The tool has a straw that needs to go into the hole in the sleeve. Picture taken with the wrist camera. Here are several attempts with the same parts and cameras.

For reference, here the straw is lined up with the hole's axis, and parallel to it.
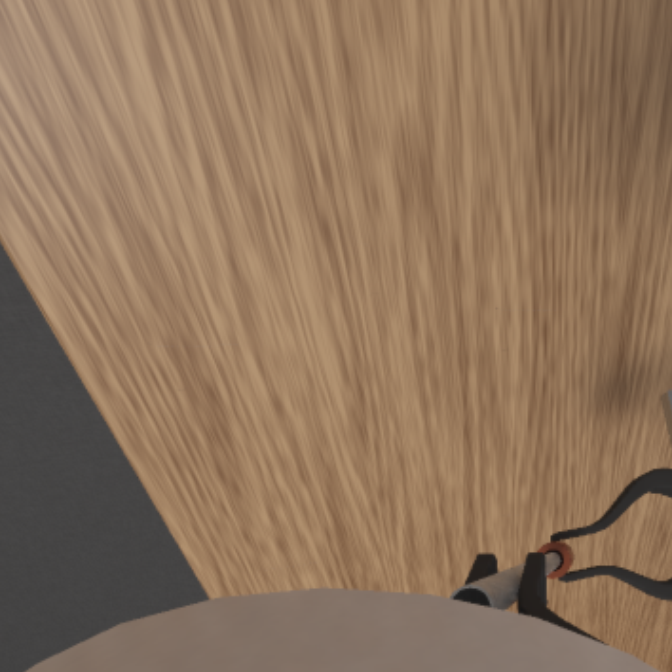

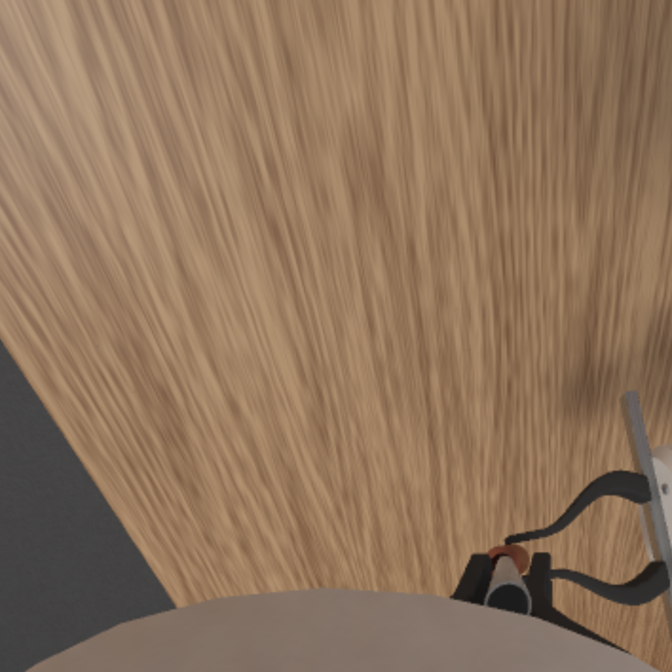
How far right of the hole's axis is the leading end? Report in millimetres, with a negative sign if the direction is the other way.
2

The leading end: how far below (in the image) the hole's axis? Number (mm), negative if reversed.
0

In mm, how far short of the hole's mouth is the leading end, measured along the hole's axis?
Can't tell exactly when looking along the axis: roughly 0 to 7 mm. A side view would help.

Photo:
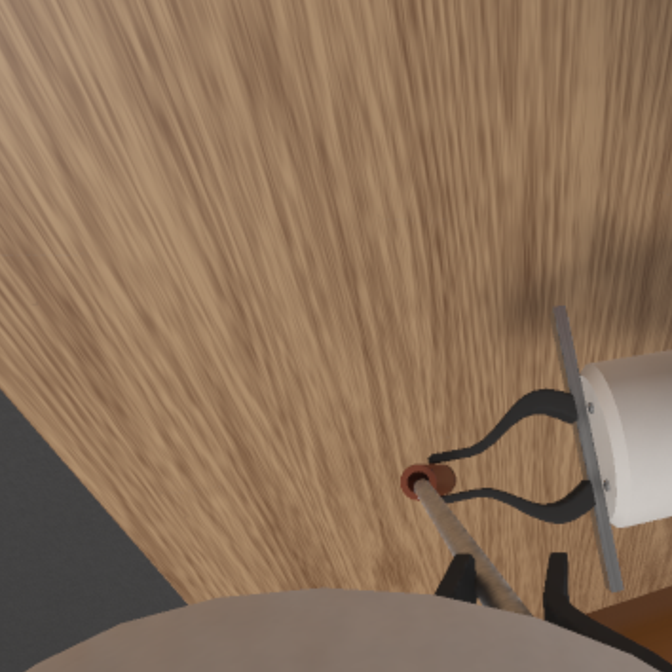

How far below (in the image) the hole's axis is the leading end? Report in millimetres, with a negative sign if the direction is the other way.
2

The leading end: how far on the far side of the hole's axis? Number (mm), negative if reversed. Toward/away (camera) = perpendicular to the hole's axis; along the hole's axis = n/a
-3

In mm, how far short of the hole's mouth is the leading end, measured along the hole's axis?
Can't tell exactly from this far: roughly 0 to 13 mm. A closer look would help.

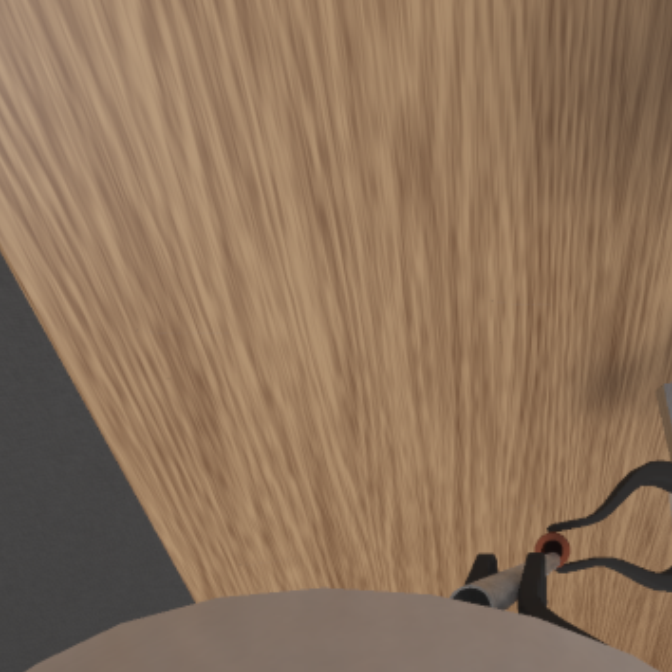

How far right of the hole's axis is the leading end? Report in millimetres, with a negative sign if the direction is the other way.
0

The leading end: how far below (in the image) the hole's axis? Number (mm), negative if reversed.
4

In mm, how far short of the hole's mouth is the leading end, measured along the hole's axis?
Can't tell exactly when looking along the axis: roughly 0 to 8 mm. A side view would help.

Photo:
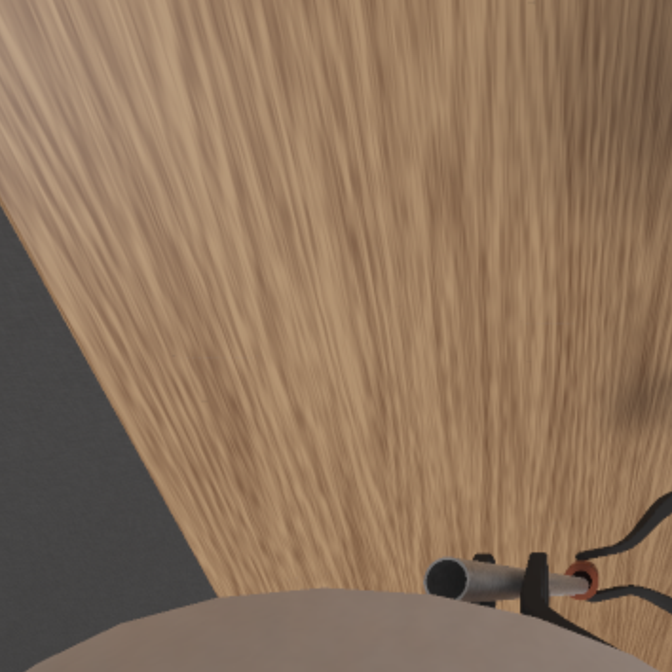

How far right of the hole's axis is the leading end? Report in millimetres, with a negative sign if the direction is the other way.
0

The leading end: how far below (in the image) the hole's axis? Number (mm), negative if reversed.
2

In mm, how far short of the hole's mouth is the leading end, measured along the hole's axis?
Can't tell exactly when looking along the axis: roughly 0 to 6 mm. A side view would help.

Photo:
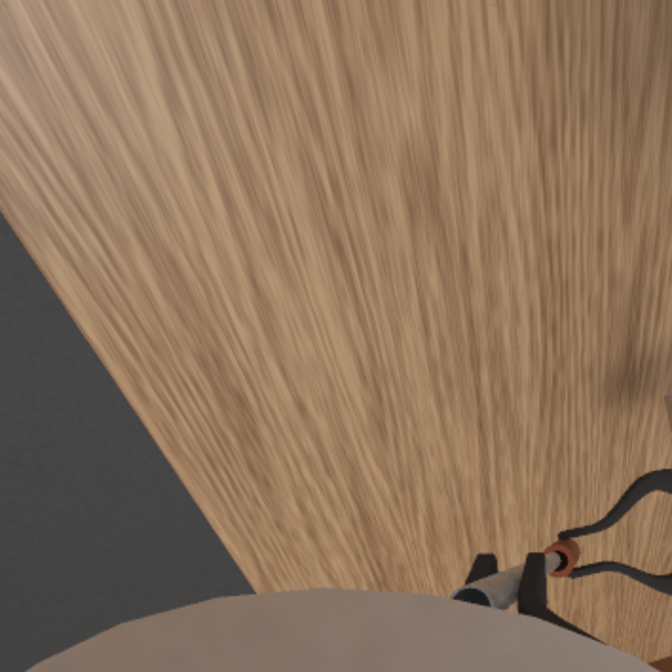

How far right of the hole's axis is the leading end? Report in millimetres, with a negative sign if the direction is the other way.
0

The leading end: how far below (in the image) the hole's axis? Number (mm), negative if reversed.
-2

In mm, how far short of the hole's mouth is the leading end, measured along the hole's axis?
Can't tell exactly when looking along the axis: roughly 0 to 24 mm. A side view would help.

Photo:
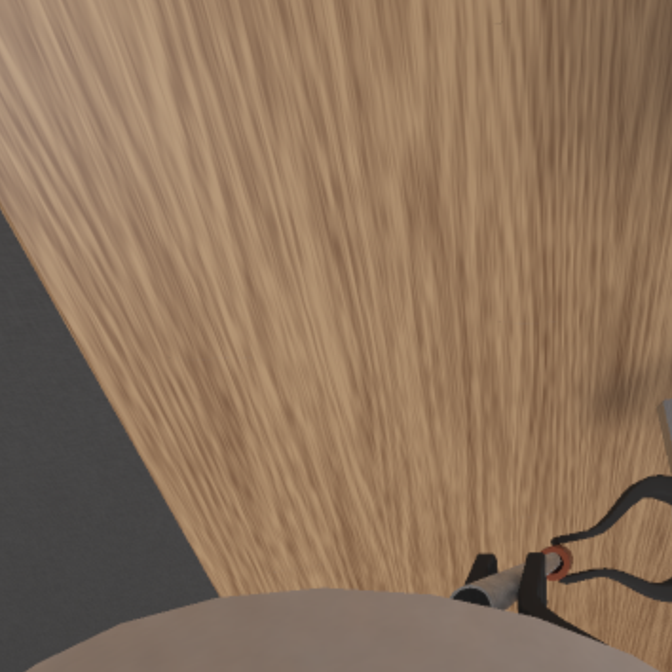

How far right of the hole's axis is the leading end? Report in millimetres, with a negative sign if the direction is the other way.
1

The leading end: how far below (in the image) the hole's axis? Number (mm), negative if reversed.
-2

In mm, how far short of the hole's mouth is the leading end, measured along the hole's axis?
Can't tell exactly when looking along the axis: roughly 0 to 21 mm. A side view would help.

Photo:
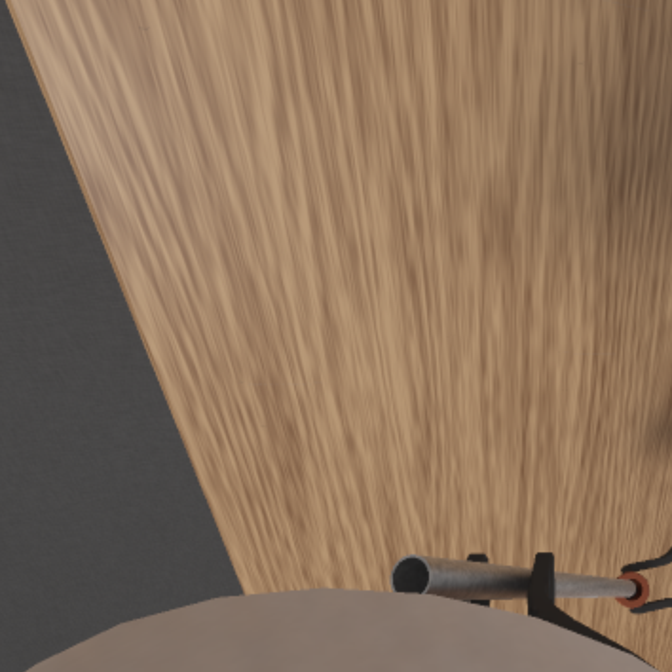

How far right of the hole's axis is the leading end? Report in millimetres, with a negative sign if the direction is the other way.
-2

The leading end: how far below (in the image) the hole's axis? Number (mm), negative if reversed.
-1

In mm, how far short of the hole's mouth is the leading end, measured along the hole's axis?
Can't tell exactly when looking along the axis: roughly 0 to 17 mm. A side view would help.
